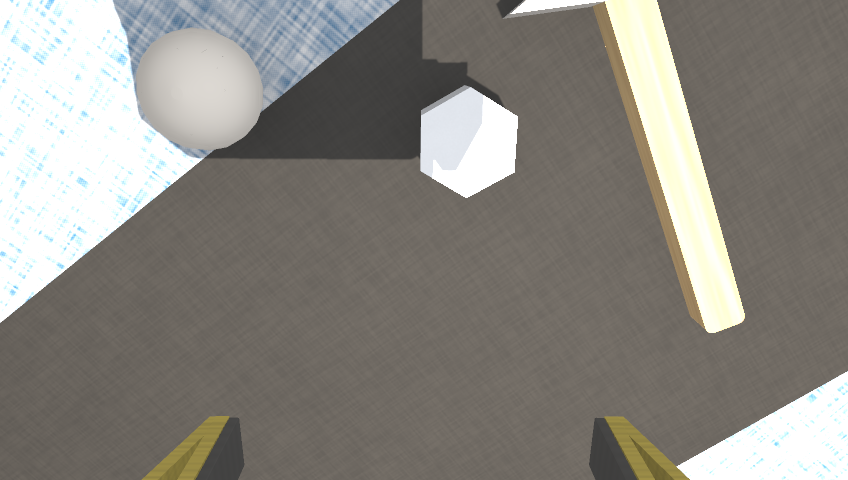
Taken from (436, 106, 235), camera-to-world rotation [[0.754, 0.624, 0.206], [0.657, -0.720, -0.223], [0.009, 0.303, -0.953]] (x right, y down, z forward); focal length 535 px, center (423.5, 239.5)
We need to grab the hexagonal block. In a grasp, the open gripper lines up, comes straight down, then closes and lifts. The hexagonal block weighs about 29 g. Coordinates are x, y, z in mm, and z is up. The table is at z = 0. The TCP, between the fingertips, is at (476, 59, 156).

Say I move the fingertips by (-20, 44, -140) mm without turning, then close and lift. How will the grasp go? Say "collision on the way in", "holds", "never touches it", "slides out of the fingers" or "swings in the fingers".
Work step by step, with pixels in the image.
Open fingertips: (377, 110) and (530, 111)
Their height above the table: 16 mm
Way in: clear.
The fingers overlap it by 11 mm from their tips.
Width at the pads: 36 mm
Once gripped, the pads press on it head-on.
Weight: about 29 g
Center of mass: (465, 139), 12 mm horizontally from the middle of where it's gripped
The pads can hold that.
Answer: holds

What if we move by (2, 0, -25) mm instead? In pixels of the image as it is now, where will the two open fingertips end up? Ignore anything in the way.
(284, 370) and (562, 371)
